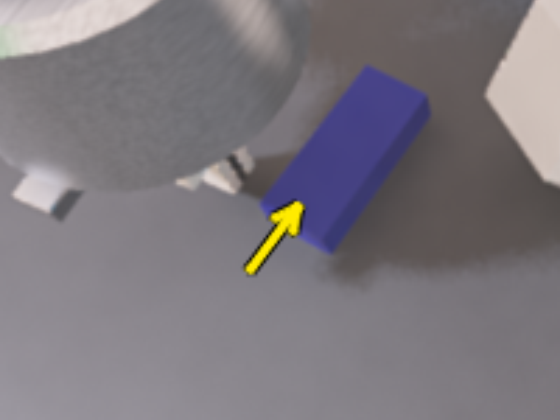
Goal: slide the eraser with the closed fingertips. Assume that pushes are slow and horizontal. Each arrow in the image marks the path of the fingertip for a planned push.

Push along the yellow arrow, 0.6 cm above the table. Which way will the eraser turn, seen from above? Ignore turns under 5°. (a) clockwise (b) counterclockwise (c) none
c
